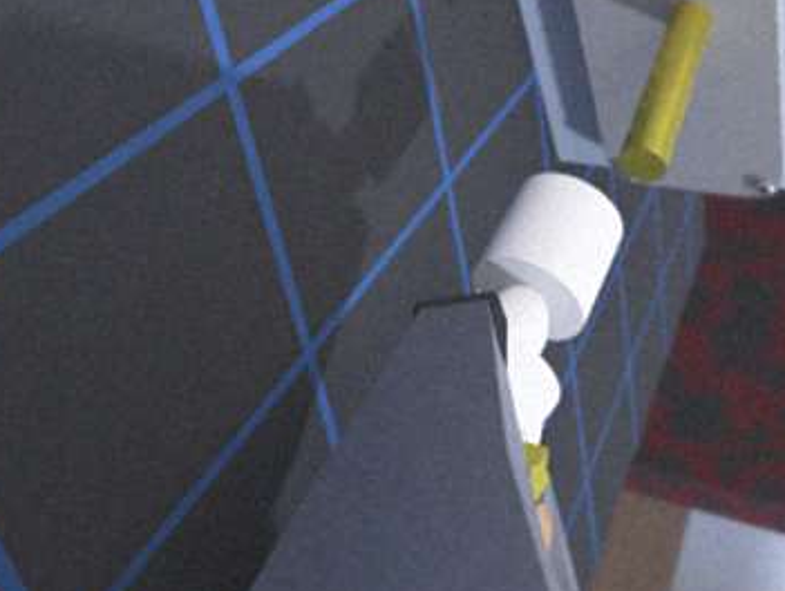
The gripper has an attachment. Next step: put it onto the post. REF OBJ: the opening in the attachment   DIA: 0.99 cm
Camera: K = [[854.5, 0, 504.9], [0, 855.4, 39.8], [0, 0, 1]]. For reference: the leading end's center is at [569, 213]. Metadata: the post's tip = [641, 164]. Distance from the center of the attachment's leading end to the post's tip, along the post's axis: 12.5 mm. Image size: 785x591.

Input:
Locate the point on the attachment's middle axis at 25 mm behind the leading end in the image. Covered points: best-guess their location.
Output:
[514, 324]
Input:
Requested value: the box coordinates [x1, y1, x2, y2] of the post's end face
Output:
[618, 147, 666, 182]
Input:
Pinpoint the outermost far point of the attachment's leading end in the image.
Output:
[558, 245]
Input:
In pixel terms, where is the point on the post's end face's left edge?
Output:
[618, 156]
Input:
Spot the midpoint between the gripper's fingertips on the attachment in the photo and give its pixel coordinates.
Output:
[484, 367]
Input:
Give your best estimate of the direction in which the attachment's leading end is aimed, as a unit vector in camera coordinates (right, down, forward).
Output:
[0.41, -0.57, 0.71]
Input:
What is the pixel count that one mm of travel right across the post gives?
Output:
5.5
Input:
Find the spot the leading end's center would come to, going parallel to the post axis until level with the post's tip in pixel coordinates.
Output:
[589, 164]
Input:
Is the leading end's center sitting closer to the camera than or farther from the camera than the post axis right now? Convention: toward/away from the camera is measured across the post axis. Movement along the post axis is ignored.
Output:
farther
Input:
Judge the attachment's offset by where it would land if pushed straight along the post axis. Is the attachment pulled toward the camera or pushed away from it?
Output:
pushed
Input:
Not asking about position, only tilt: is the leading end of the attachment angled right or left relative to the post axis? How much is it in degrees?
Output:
right, 3.6°
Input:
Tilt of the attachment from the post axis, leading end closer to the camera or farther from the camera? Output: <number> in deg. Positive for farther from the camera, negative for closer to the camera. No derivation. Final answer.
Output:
+2.1
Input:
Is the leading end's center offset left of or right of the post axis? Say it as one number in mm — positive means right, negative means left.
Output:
-9.3
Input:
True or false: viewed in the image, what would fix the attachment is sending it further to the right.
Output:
True
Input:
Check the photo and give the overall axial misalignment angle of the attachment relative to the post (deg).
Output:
4.1°
